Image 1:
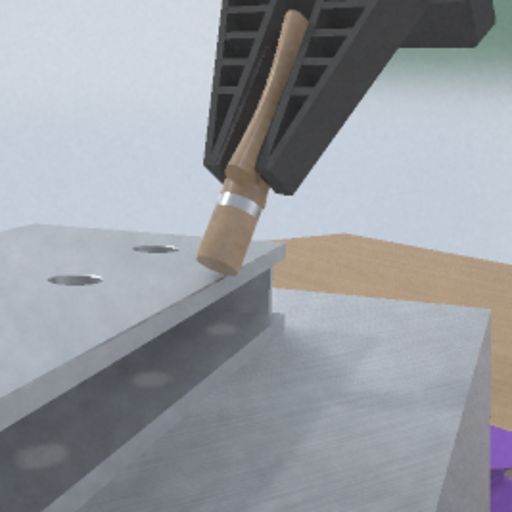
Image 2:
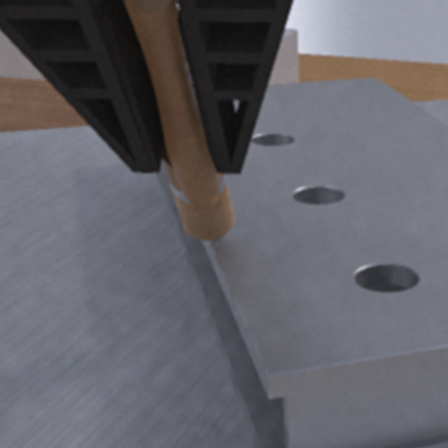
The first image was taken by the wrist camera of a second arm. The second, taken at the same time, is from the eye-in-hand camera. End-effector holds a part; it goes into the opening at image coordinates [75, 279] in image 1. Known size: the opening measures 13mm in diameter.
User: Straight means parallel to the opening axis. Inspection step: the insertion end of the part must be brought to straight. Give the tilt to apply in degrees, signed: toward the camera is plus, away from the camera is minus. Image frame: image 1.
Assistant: -25.0°

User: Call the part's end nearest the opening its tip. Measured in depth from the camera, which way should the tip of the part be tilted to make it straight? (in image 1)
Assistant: Away from the camera

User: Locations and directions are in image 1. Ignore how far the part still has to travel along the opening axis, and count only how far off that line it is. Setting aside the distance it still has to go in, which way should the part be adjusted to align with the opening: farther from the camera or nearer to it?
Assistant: Nearer

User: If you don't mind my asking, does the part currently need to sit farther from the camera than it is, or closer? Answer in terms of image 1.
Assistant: closer

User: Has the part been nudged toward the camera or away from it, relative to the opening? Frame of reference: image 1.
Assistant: Away from it

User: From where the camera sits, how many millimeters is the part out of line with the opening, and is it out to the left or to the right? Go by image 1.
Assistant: 34 mm, to the right

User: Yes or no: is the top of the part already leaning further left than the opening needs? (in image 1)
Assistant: no
